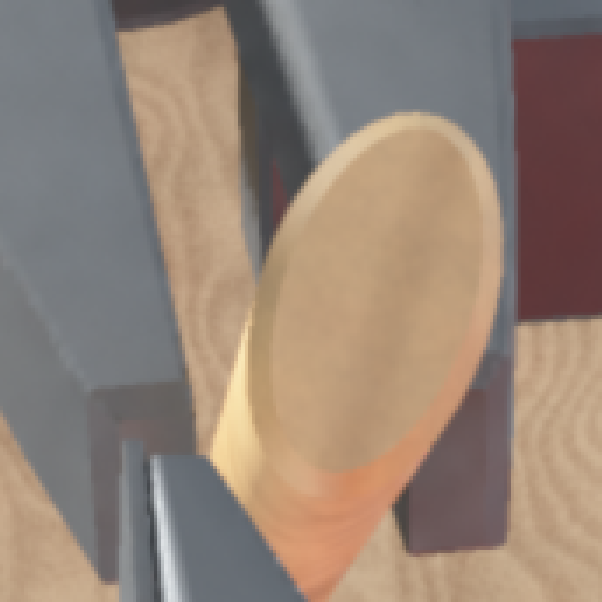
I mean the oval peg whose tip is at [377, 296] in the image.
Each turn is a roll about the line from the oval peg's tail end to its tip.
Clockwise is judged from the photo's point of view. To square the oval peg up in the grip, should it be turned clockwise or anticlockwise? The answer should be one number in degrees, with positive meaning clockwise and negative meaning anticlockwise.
-25

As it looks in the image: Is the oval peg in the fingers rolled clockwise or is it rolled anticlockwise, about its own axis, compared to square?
Clockwise

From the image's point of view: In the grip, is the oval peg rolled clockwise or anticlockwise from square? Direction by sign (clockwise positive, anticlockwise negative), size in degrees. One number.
25
